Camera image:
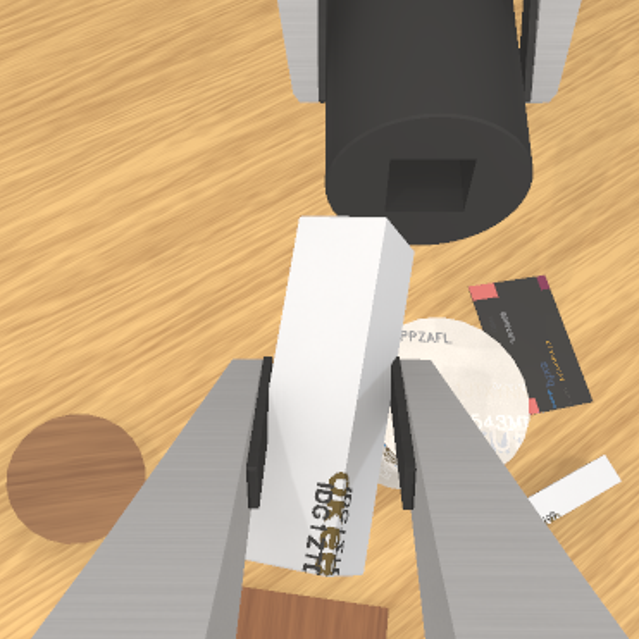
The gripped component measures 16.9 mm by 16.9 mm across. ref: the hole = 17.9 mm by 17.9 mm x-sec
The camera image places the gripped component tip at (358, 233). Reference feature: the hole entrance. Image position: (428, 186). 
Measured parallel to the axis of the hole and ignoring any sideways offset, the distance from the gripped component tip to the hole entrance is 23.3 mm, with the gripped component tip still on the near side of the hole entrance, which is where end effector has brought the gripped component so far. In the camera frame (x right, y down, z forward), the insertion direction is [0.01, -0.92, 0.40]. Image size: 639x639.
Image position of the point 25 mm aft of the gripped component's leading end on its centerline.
(337, 363)
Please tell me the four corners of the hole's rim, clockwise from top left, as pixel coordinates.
(390, 159), (476, 159), (463, 211), (384, 211)
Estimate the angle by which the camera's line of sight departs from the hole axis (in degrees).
52
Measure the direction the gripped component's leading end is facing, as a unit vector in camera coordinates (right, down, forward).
[0.17, -0.98, 0.13]
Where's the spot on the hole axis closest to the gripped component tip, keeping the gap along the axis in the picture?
(433, 279)
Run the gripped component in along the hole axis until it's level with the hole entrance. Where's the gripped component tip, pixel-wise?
(357, 134)
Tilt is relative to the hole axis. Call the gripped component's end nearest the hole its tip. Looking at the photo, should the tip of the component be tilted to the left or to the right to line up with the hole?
To the left.
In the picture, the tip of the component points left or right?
right
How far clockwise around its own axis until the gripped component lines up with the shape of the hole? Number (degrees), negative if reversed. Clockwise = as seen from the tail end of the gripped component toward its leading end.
21
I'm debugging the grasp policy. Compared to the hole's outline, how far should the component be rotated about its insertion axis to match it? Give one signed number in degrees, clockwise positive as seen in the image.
21°
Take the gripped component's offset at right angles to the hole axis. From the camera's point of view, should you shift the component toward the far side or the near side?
The far side
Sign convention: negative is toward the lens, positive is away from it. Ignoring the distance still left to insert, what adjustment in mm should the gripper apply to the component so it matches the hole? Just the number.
18
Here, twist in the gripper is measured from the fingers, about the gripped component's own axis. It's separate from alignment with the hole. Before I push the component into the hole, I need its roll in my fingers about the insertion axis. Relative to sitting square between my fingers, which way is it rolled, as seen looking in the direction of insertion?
Counterclockwise
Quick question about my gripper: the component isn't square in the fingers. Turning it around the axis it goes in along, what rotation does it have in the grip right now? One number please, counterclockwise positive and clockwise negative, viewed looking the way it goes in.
22°
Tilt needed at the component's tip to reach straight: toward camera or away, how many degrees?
Away, 15°
